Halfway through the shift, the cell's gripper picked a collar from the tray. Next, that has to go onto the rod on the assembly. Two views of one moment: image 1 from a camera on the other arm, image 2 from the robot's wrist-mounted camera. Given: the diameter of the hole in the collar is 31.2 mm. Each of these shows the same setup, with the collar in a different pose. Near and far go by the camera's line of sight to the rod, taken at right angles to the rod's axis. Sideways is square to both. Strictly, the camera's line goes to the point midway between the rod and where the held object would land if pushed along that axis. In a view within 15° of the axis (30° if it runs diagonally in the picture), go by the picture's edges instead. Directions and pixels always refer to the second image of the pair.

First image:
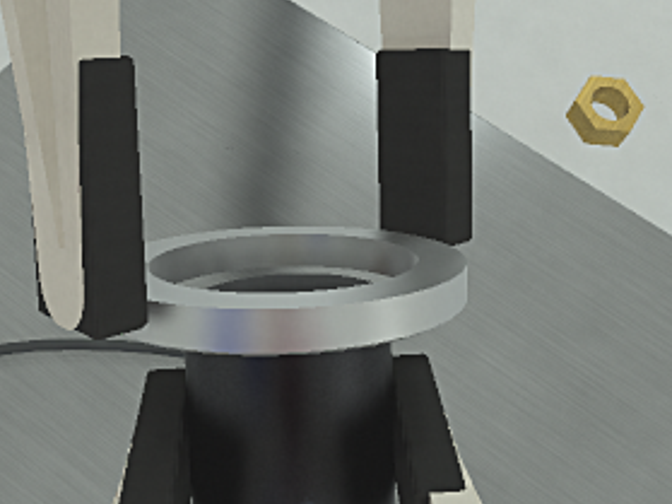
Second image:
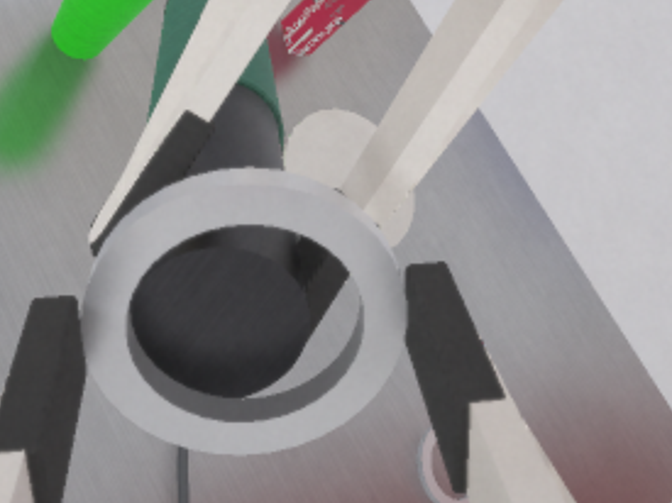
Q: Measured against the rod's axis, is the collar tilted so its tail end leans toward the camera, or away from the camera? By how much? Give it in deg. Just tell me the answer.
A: 0 degrees

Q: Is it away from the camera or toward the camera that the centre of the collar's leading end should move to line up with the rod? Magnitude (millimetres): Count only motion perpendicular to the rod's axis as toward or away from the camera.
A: 4.9 mm away

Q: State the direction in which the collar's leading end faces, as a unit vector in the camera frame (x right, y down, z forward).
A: [-0.08, -0.33, 0.94]

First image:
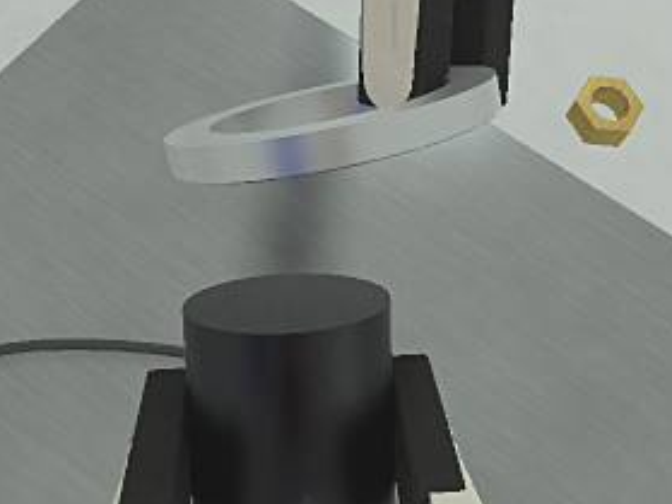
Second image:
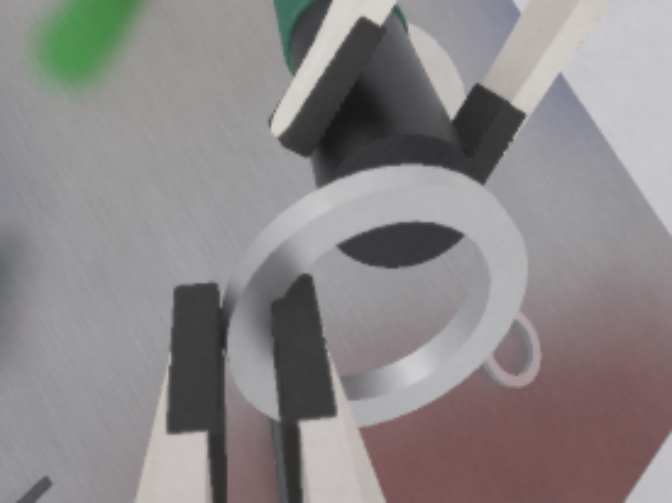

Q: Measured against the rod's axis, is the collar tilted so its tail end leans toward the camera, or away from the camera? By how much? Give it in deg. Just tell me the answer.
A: 6 degrees away

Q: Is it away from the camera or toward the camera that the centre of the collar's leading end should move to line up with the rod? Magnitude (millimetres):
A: 2.6 mm away

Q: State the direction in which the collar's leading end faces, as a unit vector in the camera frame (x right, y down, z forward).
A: [-0.29, -0.44, 0.85]

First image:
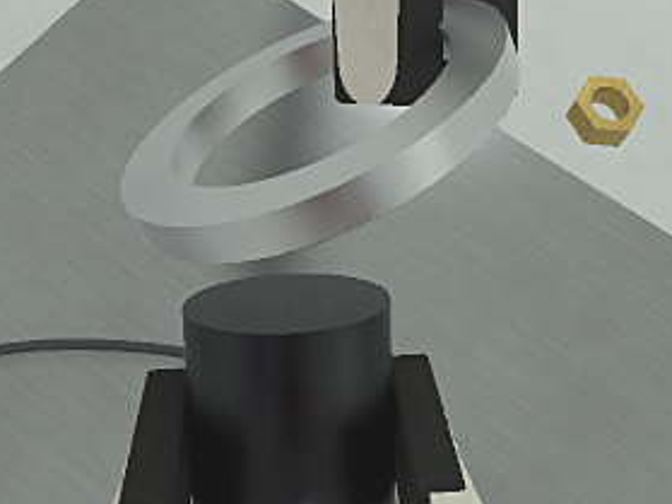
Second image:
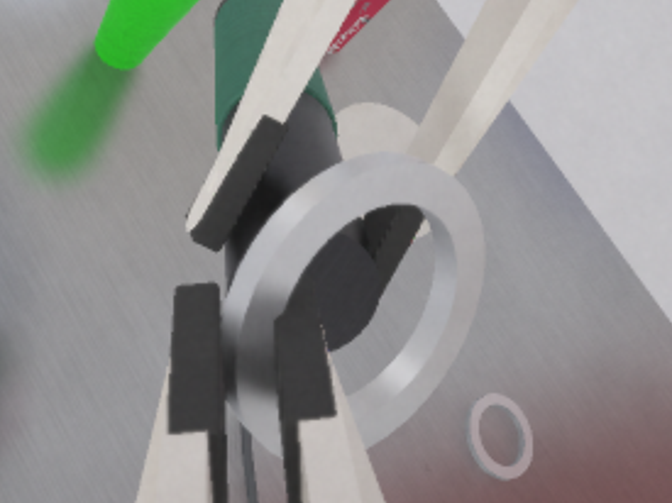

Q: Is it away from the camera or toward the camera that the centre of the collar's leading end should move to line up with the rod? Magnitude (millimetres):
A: 14.2 mm away

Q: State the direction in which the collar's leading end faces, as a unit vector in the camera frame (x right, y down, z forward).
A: [-0.59, -0.22, 0.78]

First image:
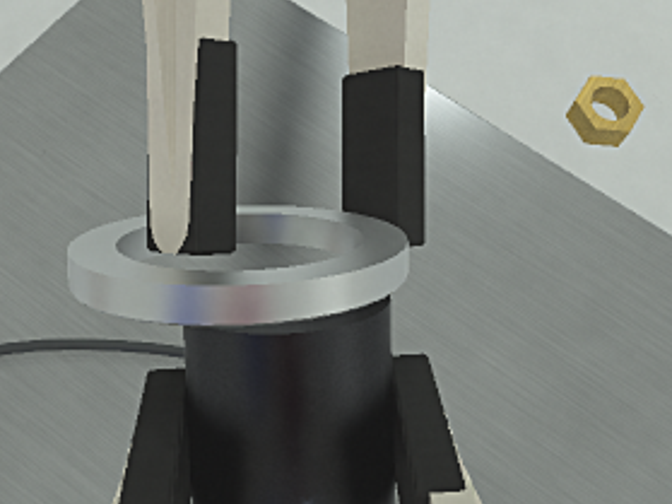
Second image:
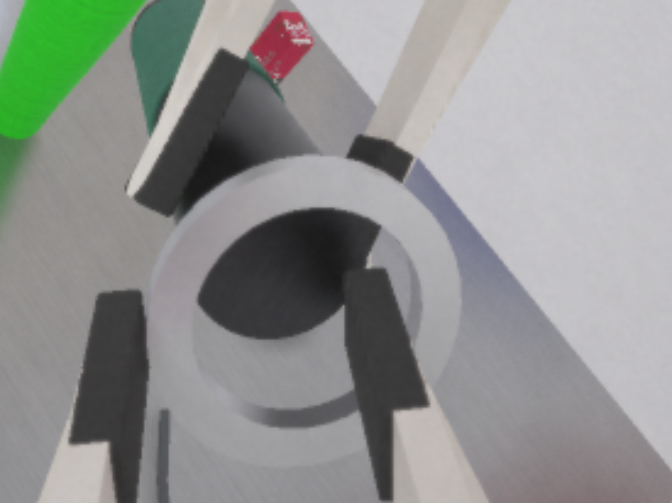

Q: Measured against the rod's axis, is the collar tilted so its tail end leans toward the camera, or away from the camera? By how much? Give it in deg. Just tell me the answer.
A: 2 degrees toward

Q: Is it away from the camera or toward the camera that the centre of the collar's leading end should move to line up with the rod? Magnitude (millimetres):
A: 6.9 mm toward

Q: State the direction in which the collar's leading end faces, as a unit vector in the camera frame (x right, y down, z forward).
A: [-0.23, -0.17, 0.96]

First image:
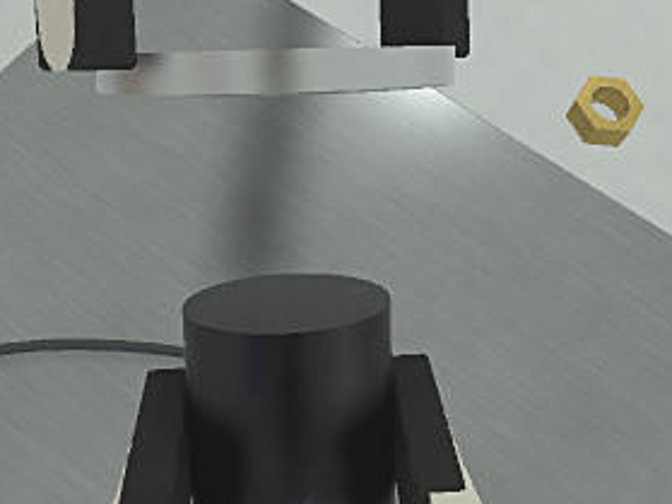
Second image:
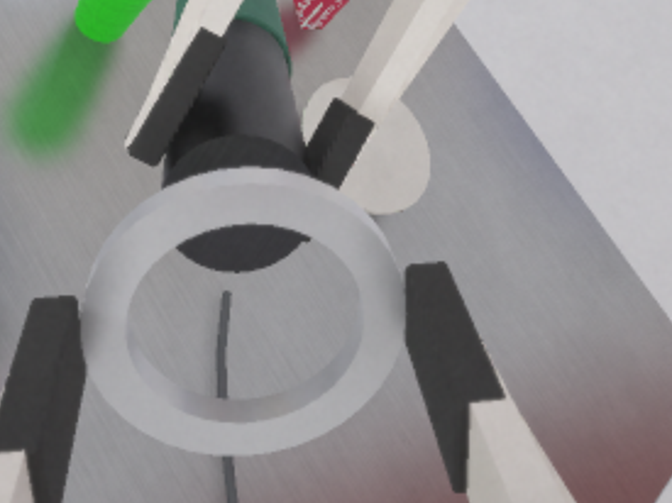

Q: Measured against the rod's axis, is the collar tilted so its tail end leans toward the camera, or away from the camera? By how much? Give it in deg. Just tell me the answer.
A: 0 degrees

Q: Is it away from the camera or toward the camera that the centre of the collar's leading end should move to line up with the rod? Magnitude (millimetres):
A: 0.0 mm

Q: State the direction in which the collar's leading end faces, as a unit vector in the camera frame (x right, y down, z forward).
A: [-0.11, -0.32, 0.94]
